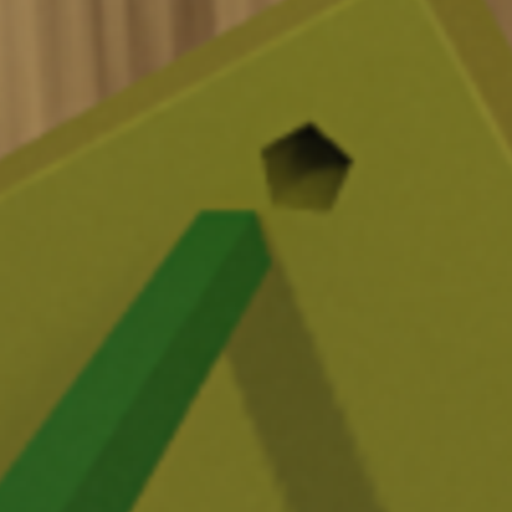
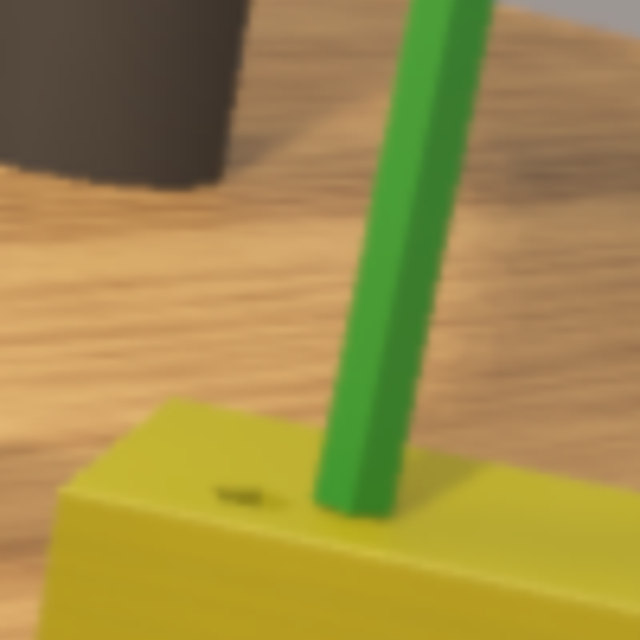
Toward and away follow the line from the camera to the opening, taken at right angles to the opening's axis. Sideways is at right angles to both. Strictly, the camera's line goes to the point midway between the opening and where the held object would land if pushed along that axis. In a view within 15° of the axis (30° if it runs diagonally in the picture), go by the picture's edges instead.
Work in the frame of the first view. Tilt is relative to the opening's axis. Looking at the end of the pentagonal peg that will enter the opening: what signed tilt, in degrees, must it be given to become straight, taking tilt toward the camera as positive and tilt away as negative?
-2°
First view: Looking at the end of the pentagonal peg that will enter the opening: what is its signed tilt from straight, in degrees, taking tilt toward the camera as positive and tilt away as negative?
2°
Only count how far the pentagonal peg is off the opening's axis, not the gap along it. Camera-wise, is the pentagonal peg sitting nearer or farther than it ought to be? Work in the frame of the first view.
farther
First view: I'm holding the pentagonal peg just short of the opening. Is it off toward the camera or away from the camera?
It's off away from the camera.
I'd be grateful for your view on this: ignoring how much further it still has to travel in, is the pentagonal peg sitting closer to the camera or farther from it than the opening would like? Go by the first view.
farther
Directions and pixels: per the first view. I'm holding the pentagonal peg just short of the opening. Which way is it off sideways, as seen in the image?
Left.
